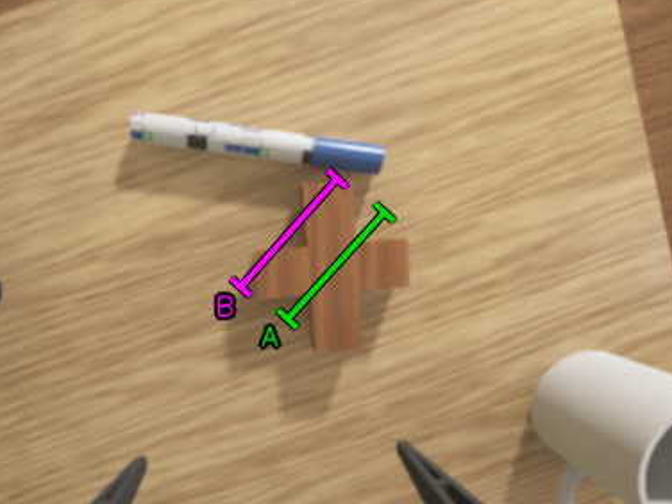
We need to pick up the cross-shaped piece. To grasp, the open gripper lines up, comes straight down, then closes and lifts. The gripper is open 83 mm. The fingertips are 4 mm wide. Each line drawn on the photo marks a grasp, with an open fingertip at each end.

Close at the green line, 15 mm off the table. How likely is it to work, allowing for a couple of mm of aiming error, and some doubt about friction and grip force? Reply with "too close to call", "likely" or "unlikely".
likely
